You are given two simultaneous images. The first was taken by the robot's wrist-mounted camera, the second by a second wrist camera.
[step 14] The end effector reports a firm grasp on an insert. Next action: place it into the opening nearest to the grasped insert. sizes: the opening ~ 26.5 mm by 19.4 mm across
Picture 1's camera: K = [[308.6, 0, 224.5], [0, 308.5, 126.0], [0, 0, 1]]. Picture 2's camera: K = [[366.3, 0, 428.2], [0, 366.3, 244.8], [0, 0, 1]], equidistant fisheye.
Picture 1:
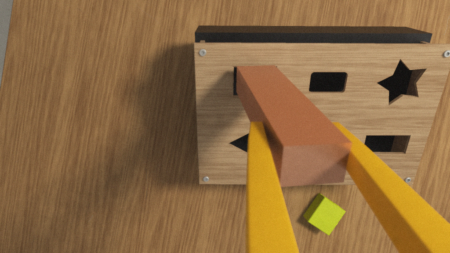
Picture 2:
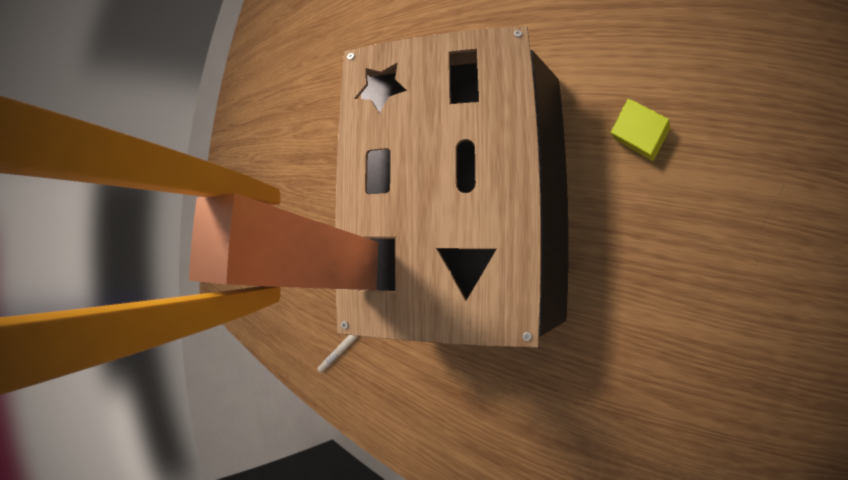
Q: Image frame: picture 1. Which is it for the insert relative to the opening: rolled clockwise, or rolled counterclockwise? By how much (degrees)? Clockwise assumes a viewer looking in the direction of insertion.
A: 0 degrees
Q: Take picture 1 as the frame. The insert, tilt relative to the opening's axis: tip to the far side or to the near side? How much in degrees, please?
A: Near side, 3 degrees
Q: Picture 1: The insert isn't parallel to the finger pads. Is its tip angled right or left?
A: Left
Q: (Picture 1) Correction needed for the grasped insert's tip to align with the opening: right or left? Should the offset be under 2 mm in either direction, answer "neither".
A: neither
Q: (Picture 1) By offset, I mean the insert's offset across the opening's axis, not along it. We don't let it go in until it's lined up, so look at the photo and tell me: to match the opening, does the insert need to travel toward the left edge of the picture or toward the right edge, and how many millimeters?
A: Toward the left edge, 1.4 mm
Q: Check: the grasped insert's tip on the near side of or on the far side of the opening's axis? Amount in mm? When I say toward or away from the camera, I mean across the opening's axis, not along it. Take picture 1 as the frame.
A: Near side, 4.5 mm
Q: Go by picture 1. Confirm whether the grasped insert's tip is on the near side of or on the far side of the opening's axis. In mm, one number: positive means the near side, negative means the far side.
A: +4.5
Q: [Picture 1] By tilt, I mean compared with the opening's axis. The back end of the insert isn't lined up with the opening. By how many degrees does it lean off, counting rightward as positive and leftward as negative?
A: +6°
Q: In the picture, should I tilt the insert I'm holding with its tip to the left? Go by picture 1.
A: No
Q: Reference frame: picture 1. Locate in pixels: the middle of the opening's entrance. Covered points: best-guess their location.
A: x=254, y=82
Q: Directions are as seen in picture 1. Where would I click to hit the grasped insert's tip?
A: x=255, y=78
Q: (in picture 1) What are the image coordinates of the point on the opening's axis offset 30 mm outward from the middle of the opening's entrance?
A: x=258, y=98
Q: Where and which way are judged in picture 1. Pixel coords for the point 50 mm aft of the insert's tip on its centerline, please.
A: x=277, y=110
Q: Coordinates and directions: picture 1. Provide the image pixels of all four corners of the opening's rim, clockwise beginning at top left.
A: x=233, y=67, x=275, y=67, x=273, y=96, x=233, y=96
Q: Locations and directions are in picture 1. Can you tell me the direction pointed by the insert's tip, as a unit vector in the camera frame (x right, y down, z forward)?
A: [-0.12, -0.44, 0.89]
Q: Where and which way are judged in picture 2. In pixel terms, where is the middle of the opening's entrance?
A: x=377, y=264
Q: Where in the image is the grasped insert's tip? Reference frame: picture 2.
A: x=362, y=265
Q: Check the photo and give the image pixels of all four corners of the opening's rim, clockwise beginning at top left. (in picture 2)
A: x=359, y=238, x=394, y=238, x=394, y=291, x=360, y=289
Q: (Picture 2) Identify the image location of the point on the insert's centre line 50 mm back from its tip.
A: x=305, y=255
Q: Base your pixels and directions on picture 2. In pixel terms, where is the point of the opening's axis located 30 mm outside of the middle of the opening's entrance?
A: x=348, y=268
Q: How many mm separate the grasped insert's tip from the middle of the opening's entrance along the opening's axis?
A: 7.3 mm
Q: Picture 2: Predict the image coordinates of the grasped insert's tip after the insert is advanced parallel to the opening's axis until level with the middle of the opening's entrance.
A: x=368, y=264
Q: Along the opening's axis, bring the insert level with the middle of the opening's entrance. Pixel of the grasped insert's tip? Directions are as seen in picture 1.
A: x=254, y=75
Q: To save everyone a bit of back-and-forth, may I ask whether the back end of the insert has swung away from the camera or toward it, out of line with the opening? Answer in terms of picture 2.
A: Toward
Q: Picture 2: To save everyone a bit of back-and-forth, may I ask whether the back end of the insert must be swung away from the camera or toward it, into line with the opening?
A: Away
